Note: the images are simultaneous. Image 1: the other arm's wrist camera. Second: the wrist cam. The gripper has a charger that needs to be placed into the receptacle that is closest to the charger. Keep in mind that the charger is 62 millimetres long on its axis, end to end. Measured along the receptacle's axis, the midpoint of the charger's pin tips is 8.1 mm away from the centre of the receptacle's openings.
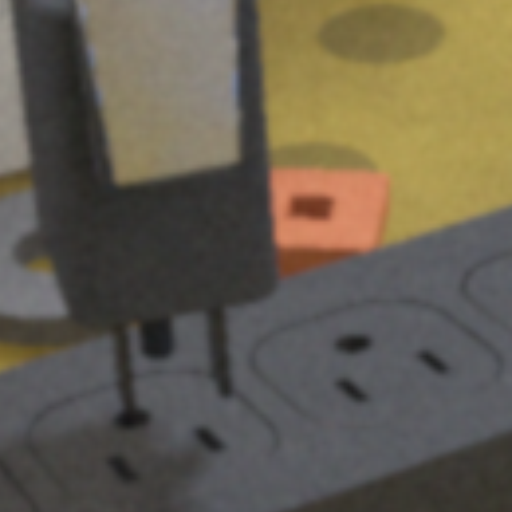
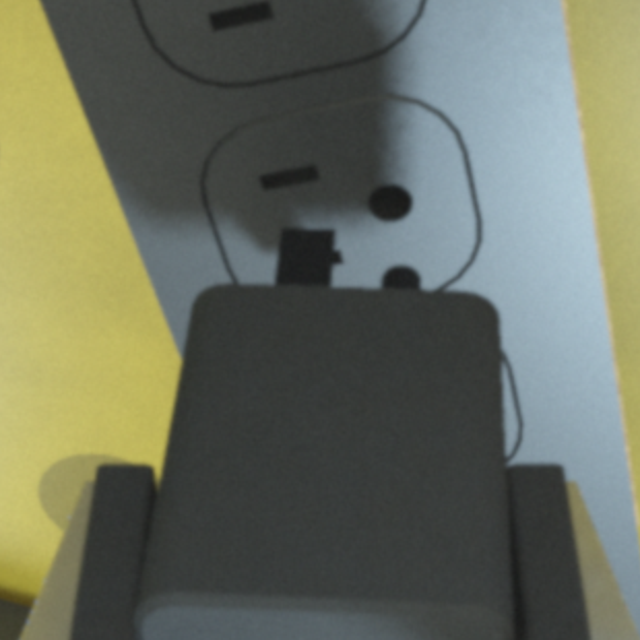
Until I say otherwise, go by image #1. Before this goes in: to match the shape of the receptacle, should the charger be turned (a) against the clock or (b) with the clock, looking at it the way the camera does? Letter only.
a
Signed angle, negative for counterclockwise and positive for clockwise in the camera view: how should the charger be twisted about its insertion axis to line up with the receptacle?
-13°
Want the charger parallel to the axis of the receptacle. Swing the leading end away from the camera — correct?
No
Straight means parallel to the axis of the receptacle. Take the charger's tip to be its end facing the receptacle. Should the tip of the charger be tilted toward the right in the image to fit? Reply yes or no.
yes
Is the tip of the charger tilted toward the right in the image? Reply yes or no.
no
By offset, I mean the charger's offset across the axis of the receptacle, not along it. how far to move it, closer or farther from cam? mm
closer, 1 mm
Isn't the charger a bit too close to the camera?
No
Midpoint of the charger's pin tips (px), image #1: (167, 375)
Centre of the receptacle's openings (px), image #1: (149, 437)
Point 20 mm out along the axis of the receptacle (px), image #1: (130, 305)
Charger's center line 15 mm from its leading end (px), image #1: (157, 277)
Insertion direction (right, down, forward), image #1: [0.14, 0.92, 0.37]
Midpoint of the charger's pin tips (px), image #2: (352, 276)
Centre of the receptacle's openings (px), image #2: (343, 212)
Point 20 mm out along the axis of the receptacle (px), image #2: (344, 314)
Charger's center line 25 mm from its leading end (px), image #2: (342, 421)
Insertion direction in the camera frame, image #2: [0.00, -0.68, 0.74]
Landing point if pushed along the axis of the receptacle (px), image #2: (351, 237)
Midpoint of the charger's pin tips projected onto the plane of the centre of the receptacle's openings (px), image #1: (174, 428)
